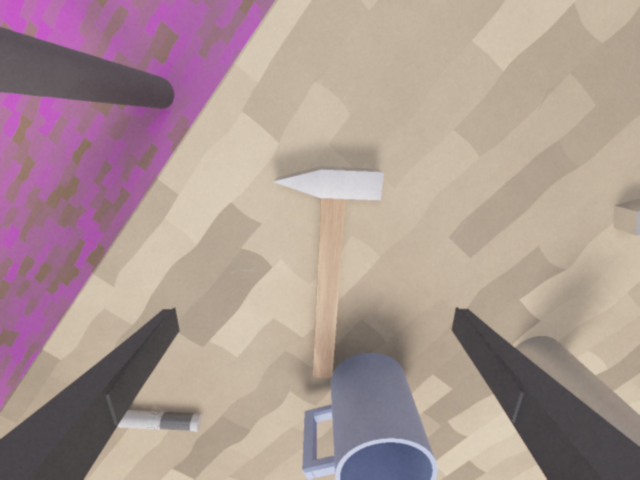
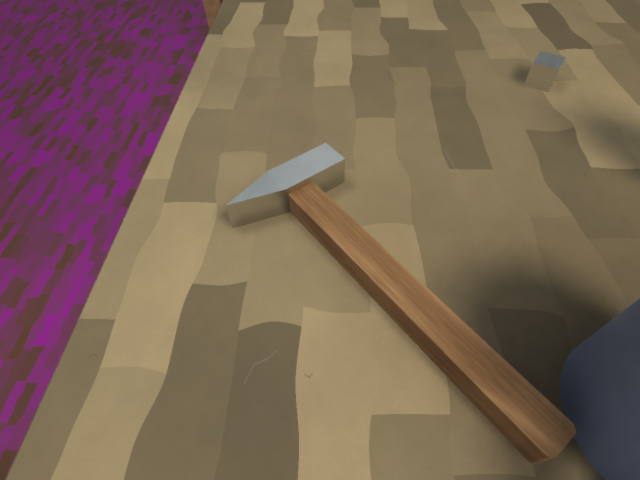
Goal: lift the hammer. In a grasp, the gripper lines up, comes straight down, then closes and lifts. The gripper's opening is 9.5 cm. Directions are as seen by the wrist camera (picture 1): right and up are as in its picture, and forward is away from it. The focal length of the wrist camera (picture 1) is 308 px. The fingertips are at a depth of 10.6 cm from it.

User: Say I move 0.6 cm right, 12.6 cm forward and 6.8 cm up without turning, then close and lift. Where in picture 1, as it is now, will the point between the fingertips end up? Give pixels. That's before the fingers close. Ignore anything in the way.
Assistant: [326, 186]

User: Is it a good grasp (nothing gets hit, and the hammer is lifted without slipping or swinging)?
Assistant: Yes.

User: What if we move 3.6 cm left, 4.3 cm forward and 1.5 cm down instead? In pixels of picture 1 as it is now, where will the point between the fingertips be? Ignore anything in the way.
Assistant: [242, 327]

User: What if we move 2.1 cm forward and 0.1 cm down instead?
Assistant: [316, 307]

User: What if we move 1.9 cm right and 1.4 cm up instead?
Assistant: [371, 279]

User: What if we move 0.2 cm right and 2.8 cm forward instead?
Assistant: [321, 302]

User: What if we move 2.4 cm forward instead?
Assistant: [317, 303]

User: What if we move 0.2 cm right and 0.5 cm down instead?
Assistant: [321, 333]

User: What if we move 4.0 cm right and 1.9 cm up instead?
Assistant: [433, 263]
